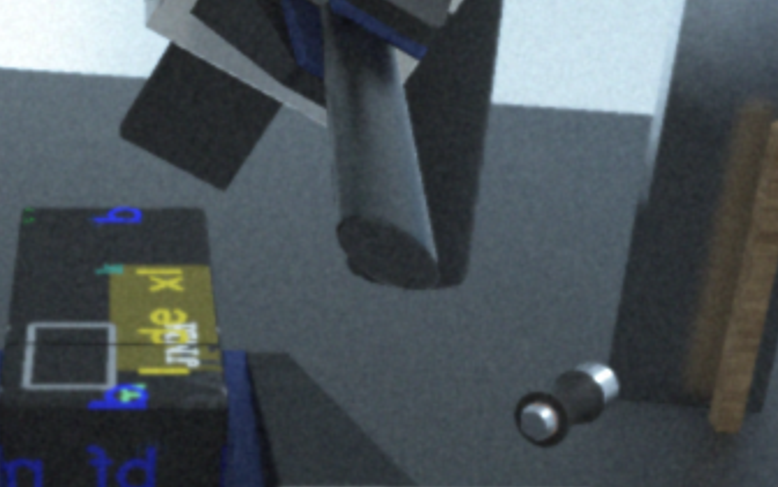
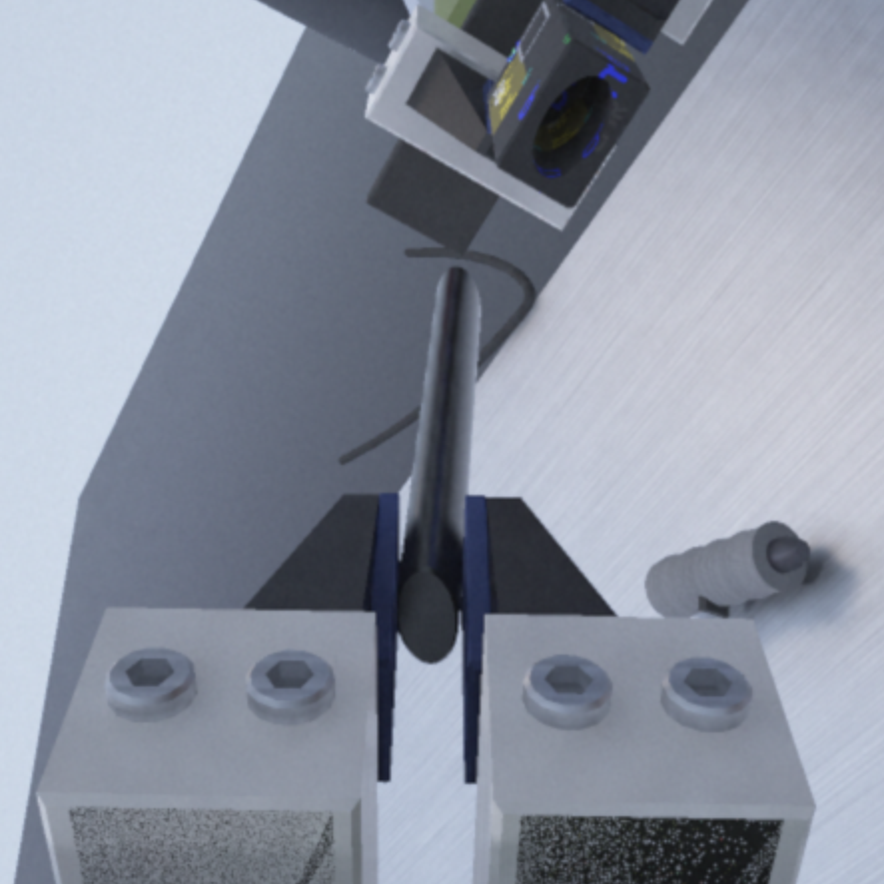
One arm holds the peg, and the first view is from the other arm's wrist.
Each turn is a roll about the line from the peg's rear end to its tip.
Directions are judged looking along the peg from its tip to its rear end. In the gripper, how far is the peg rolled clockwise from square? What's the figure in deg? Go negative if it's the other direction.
4.4

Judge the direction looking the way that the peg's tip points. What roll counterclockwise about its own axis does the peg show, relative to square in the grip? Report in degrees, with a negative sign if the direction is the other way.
4.4

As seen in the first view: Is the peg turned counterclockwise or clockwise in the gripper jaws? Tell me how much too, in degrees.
4.4 degrees clockwise

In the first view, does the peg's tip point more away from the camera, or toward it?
toward

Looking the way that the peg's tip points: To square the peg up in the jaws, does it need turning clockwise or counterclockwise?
clockwise
